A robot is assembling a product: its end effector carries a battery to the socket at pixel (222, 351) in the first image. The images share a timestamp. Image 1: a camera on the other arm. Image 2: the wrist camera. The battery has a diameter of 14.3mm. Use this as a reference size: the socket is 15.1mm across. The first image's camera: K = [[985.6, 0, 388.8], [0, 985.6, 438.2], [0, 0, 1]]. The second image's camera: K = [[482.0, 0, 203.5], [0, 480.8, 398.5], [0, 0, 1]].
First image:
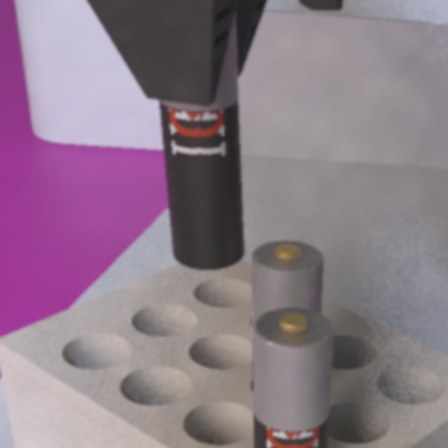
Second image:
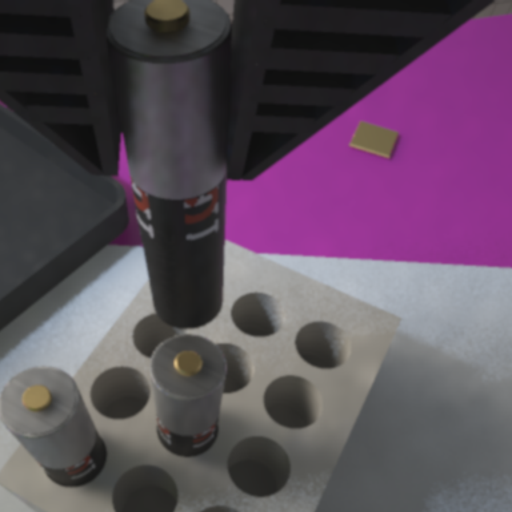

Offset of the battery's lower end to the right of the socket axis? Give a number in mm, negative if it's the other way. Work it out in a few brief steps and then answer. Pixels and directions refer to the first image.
Bottom at [209, 253], socket at [222, 351]
Gap along the axis ≈ 29.0 mm
Pushed straight in, it lands at [213, 374]
Its miss has a component of 9.9 px left
Scale that way ≈ 4.55 px/mm
Offset = 9.9 / 4.55 = 2.2 mm
Answer: -2.2
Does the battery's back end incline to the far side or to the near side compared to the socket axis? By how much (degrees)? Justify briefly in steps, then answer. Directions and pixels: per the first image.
If it were straight, the battery would be seen about 64° from end-on
It's seen about 61° from end-on
Its back end leans 64 - 61 = 3° to the near side, so its bottom points to the far side
Answer: 3° to the near side
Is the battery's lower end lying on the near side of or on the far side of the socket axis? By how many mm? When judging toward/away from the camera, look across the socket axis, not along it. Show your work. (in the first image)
The first image: bottom at [209, 253], socket at [222, 351]
The second image: bottom at [188, 301], socket at [224, 367]
Let g be the gap along the axis, d the offset away from the first image's camera, and s the offset to the right in the first image
s ≈ -2.2 mm
In the first image it looks 19.6 mm out along the axis: 0.85 g + 0.53 d = 19.6
In the second image it looks -9.5 mm across the axis (right is positive): 0.89 d + 0.45 s = -9.5
Solving: g = 29.0 mm, d = -9.6 mm
Answer: 9.6 mm to the near side
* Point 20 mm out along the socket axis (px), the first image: [220, 272]
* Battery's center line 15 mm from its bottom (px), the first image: [204, 184]
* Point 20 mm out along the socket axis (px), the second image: [231, 323]
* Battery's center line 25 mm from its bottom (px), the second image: [180, 203]
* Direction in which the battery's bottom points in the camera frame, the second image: [0.02, 0.44, 0.90]
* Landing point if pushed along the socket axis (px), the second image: [187, 370]
